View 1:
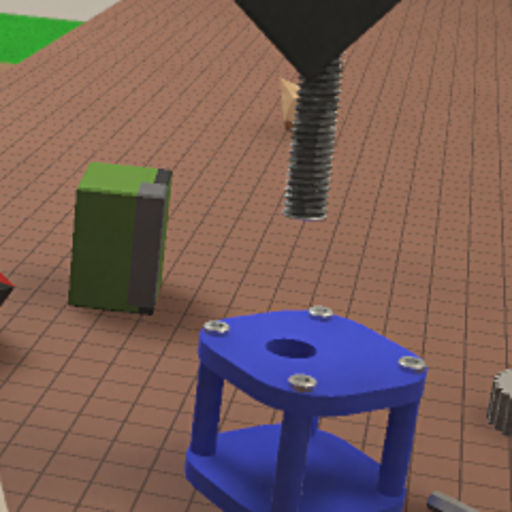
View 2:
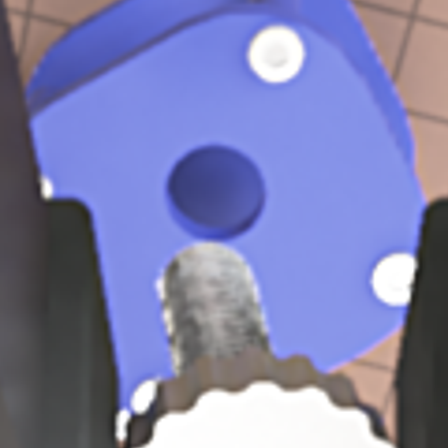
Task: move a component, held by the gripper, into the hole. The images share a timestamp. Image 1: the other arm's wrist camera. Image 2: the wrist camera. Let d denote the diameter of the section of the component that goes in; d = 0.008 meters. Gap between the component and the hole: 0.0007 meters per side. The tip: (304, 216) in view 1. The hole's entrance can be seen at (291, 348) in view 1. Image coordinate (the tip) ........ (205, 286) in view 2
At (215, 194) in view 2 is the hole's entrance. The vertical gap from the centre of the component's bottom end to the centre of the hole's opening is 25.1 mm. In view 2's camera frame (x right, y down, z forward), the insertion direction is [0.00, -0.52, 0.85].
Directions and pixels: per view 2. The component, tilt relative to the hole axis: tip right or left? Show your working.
Tip at (205, 286)
20 mm back along its center line: (229, 387)
If it were straight, that would be at (199, 389)
The difference has a component of 29.8 px right
At about 13.77 px/mm, that's 29.8 / 13.77 = 2.2 mm
Its rear end leans asin(2.2 / 20) = 6° that way, so its tip points left
=> Left
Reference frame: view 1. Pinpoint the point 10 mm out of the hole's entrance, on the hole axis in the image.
(298, 297)
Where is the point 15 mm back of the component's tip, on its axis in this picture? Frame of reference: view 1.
(313, 131)
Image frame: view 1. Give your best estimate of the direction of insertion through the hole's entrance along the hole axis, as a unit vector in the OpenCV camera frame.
[-0.05, 0.92, 0.38]
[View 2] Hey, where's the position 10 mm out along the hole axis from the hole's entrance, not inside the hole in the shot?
(213, 232)
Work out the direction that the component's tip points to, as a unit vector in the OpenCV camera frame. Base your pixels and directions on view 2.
[-0.11, -0.52, 0.85]
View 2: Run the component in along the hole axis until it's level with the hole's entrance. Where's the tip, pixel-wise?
(211, 184)
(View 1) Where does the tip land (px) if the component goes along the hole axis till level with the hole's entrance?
(286, 348)
